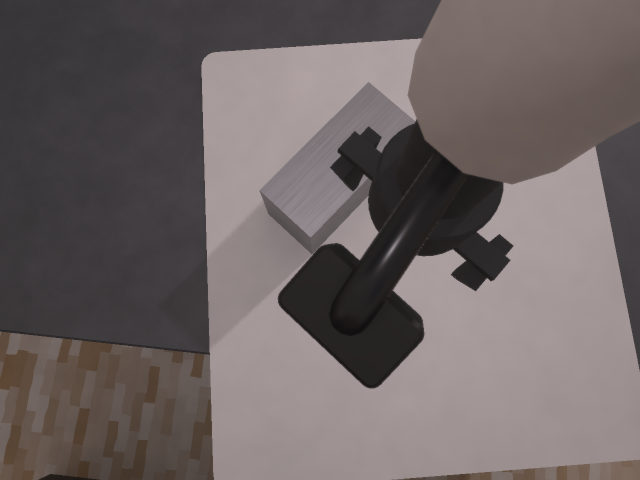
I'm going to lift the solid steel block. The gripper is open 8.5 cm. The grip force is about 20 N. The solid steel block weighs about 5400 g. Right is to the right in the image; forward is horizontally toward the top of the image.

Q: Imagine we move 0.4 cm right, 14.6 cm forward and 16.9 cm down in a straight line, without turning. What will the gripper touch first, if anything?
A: The solid steel block
